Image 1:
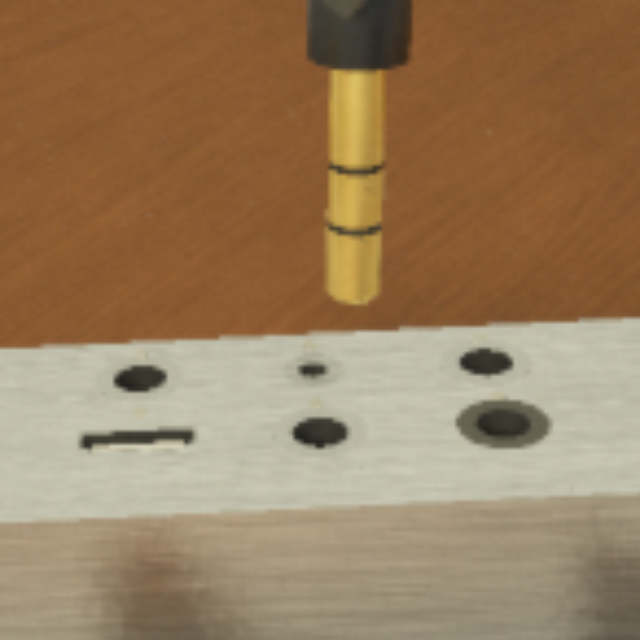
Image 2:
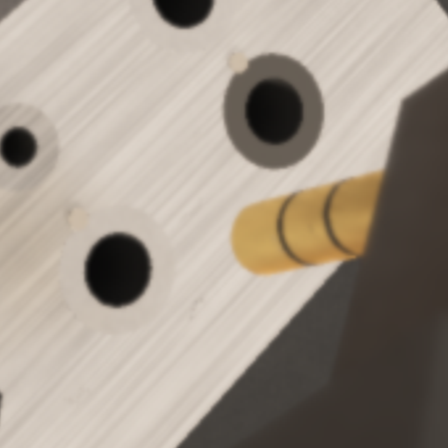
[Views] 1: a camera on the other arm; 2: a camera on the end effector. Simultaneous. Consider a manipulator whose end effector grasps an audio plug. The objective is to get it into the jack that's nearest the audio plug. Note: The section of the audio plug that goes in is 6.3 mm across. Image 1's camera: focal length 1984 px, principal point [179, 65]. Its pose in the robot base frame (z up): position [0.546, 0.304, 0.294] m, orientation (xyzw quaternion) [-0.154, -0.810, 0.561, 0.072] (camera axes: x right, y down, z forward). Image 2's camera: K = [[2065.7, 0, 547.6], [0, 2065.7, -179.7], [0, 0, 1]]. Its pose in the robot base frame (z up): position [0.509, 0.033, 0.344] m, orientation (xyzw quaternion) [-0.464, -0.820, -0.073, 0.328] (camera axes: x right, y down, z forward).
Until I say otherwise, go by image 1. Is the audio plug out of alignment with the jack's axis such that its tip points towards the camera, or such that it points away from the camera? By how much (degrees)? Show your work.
If it were straight, the audio plug would be seen about 62° from end-on
It's seen about 66° from end-on
Its tail end leans 66 - 62 = 4° away from the camera, so its tip points towards the camera
So: 4° towards
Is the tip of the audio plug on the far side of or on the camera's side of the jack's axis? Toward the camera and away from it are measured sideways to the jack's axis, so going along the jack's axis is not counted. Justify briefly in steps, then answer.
Image 1: tip at [352, 296], jack at [320, 432]
Image 2: tip at [257, 239], jack at [118, 269]
Let g be the gap along the axis, d the offset away from image 1's camera, and s the offset to the right in image 1
s ≈ 4.4 mm
In image 1 it looks 15.9 mm out along the axis: 0.85 g + 0.53 d - 0.01 s = 15.9
In image 2 it looks 11.9 mm out along the axis: 0.43 g - 0.56 d + 0.71 s = 11.9
Solving: g = 19.3 mm, d = -0.9 mm
So: Camera's side
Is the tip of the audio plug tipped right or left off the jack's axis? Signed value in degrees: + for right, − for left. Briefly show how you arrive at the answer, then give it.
Tip at [352, 296]
30 mm back along its center line: [358, 55]
If it were straight, that would be at [346, 61]
The difference has a component of 12.8 px right
At about 8.85 px/mm, that's 12.8 / 8.85 = 1.4 mm
Its tail end leans asin(1.4 / 30) = 3° that way, so its tip points left
So: -3
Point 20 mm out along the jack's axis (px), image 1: [315, 288]
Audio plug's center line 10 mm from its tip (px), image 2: [316, 226]
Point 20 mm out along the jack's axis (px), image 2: [221, 265]
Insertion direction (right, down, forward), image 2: [-0.60, 0.19, 0.77]
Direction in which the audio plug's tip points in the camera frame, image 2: [-0.60, 0.27, 0.76]
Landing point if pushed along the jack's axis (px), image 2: [156, 245]
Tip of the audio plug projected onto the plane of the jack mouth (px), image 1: [356, 435]
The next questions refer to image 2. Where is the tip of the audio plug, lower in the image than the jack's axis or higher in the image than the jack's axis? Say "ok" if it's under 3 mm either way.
ok
